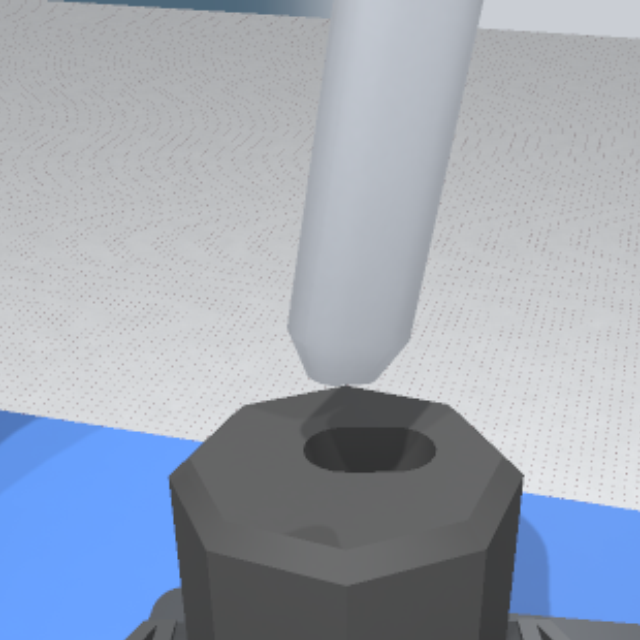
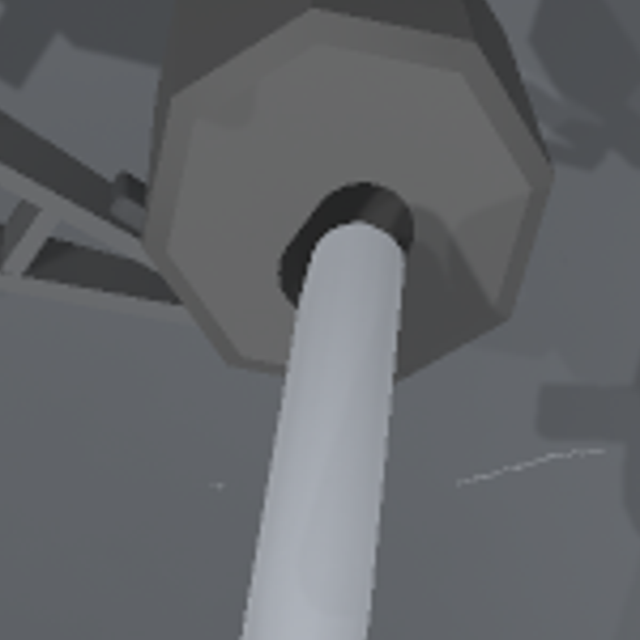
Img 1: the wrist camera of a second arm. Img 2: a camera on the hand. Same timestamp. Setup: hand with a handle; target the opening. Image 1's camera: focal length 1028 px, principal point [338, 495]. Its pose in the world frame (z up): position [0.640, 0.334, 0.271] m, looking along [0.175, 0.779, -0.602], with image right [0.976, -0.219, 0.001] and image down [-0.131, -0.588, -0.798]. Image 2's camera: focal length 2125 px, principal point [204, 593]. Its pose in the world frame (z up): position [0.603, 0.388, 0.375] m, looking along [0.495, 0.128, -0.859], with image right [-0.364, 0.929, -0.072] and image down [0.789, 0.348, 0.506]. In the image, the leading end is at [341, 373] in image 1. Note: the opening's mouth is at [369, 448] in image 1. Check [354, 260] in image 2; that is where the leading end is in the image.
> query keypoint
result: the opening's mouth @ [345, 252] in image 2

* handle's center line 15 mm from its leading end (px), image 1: [372, 205]
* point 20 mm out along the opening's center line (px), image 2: [358, 364]
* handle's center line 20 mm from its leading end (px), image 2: [333, 411]
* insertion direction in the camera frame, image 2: [0.01, -0.53, 0.85]
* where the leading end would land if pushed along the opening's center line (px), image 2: [349, 217]
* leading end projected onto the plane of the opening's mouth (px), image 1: [342, 457]
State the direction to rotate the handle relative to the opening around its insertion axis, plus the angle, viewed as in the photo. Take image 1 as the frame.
clockwise, 22°
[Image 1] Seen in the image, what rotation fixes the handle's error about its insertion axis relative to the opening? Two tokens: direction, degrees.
clockwise 22
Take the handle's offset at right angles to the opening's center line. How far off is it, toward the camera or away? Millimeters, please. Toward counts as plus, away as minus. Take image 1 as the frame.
+1.6 mm
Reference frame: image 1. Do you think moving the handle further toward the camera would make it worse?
Yes
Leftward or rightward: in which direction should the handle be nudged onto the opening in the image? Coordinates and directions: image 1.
Rightward
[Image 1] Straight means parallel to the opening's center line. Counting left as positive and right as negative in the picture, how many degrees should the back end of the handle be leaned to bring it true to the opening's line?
9°
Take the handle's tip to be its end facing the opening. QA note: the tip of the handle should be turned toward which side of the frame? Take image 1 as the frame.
Right
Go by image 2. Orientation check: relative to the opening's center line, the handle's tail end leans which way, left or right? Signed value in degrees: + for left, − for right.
7
